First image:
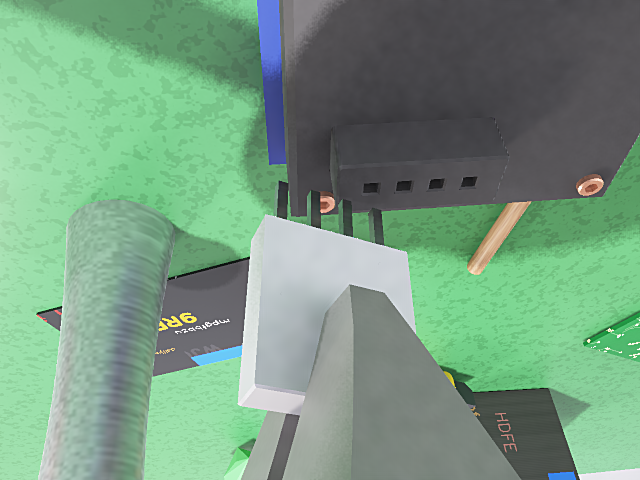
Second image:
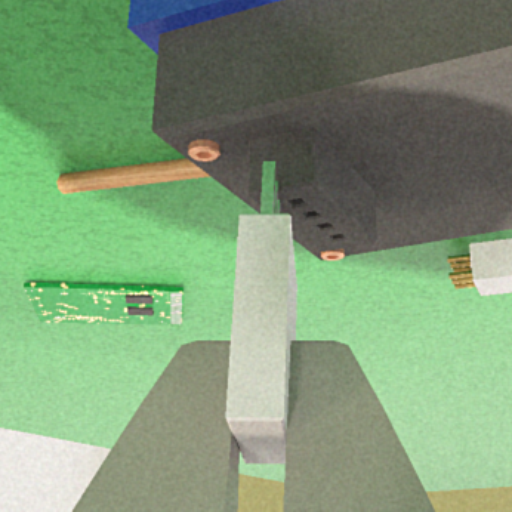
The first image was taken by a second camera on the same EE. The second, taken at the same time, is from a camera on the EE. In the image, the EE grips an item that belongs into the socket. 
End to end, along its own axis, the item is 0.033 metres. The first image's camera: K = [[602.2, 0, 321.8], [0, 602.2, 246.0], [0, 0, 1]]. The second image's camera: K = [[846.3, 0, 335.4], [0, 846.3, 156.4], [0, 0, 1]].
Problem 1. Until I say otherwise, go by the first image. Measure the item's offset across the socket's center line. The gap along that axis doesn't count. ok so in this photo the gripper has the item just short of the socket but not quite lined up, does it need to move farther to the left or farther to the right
farther to the right
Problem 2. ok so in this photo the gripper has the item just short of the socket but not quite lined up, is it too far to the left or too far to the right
too far to the left
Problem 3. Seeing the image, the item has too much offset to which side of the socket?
The left
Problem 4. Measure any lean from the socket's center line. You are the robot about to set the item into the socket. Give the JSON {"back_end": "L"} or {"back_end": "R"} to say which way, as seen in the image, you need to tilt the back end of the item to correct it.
{"back_end": "R"}
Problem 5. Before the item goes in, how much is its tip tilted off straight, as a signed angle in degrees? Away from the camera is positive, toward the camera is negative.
+2°
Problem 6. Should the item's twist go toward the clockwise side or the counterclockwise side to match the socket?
counterclockwise
